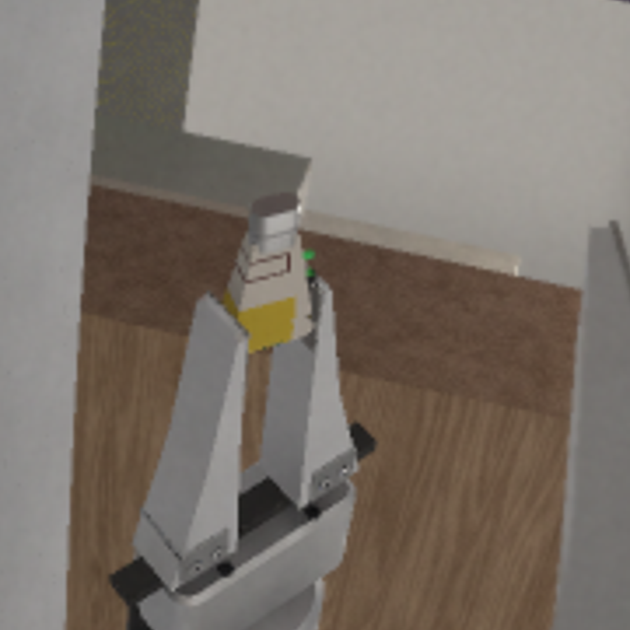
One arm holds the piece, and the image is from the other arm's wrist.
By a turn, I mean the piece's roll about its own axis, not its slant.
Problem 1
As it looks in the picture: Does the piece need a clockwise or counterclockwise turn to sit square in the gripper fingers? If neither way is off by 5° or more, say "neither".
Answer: Counterclockwise

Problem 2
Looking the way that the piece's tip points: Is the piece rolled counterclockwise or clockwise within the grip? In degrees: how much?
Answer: Counterclockwise, 16°
